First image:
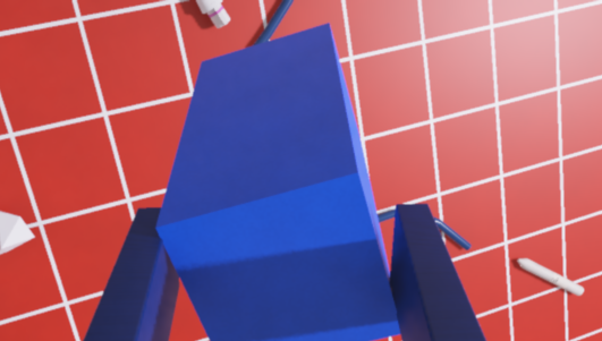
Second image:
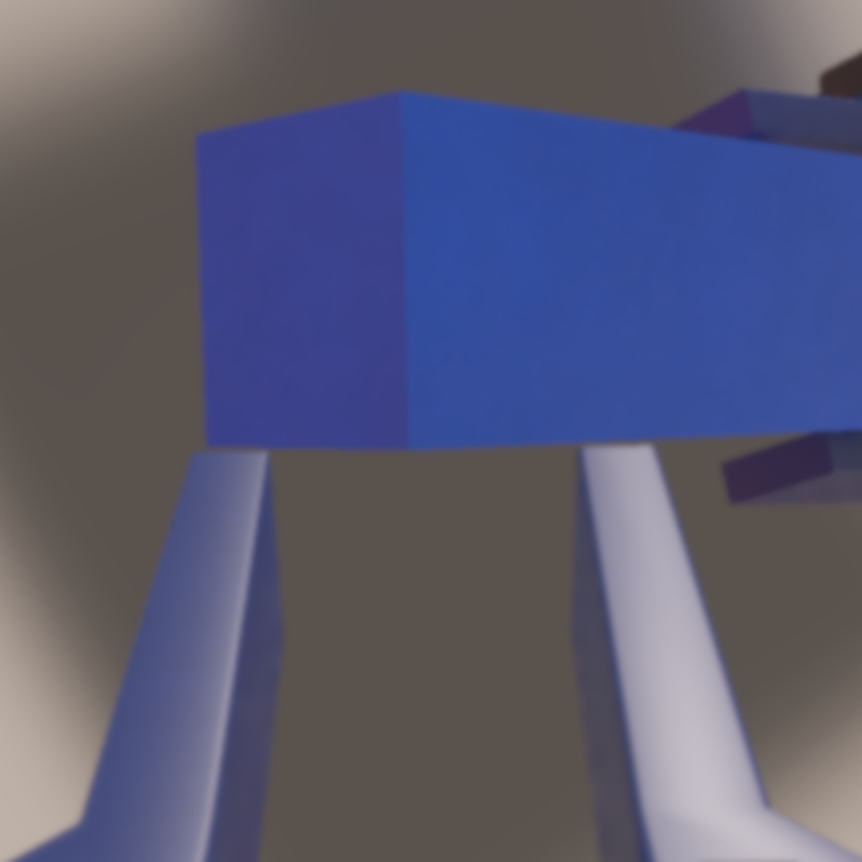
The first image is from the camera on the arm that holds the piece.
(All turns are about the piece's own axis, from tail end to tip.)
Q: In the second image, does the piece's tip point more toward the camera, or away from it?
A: toward
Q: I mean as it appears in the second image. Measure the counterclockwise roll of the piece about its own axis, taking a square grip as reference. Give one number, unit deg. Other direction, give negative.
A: -16
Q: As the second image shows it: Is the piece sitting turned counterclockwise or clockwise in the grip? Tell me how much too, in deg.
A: clockwise, 16 degrees
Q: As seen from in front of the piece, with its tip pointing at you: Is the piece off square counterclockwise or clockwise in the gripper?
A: clockwise
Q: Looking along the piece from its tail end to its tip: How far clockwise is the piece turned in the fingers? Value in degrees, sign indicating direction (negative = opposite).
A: -16
